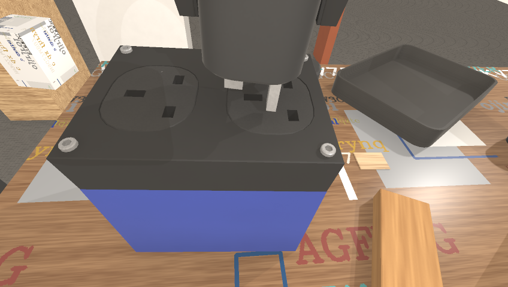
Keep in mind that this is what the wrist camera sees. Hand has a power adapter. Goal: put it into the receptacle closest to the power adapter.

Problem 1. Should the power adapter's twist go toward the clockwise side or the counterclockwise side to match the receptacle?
counterclockwise
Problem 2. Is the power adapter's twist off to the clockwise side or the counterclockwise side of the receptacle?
clockwise
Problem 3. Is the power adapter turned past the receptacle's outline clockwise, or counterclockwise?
clockwise
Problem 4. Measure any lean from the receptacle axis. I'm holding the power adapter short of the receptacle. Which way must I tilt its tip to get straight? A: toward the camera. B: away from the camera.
B
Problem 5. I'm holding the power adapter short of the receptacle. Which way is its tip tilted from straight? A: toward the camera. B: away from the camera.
A
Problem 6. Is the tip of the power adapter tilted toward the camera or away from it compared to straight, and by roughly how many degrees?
Toward the camera, 3°
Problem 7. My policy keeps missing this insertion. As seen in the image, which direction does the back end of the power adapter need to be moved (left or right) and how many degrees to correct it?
Left, 2 degrees
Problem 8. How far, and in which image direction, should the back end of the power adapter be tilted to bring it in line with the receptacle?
2° to the left
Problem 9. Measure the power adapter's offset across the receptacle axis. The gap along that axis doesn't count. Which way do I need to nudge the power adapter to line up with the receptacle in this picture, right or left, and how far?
Right, 9.1 mm
